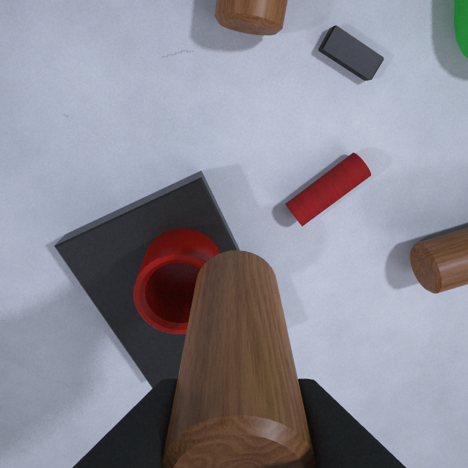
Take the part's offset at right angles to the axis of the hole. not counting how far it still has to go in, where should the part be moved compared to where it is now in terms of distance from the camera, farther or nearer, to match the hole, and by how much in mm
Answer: farther, 14.7 mm

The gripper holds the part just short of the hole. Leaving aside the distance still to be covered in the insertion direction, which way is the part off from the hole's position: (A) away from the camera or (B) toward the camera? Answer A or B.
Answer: B

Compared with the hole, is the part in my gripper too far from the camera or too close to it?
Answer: It's too close to the camera.

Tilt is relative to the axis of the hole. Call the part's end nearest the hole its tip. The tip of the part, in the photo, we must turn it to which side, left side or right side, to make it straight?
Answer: left

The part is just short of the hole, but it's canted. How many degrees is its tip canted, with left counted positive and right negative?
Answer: -5°

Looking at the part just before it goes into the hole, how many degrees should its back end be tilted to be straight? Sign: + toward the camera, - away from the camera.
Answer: +3°

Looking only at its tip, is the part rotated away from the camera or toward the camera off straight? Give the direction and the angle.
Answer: Toward the camera, 3°

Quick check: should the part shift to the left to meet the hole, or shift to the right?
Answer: It should shift to the left.

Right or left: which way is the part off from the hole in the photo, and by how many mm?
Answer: Right, 21.2 mm
